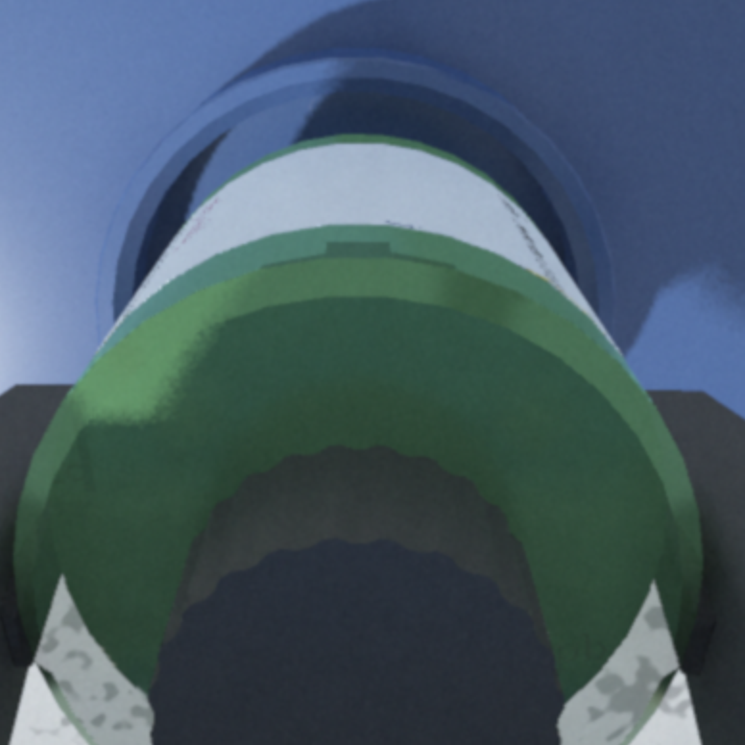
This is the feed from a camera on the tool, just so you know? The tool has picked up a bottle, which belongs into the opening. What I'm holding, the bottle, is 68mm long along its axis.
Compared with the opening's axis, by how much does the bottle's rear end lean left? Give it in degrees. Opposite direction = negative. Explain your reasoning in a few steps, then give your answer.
Leading end at (359, 335)
50 mm back along its center line: (357, 557)
If it were straight, that would be at (358, 557)
The difference has a component of 1.5 px left
At about 13.25 px/mm, that's 1.5 / 13.25 = 0.1 mm
Its rear end leans asin(0.1 / 50) = 0° that way
Answer: 0

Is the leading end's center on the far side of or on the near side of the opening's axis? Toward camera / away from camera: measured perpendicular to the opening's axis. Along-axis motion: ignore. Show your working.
Leading end at (359, 335), opening at (355, 323)
Gap along the axis ≈ 7.8 mm
Pushed straight in, it lands at (359, 315)
Its miss has a component of 8.1 px to the near side
Scale that way ≈ 7.4 px/mm
Offset = 8.1 / 7.4 = 1.1 mm
Answer: near side

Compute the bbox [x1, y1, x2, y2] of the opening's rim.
[128, 94, 581, 524]

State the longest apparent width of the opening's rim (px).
453

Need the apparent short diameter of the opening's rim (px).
427

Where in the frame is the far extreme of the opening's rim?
(353, 524)

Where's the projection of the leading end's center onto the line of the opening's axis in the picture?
(355, 344)
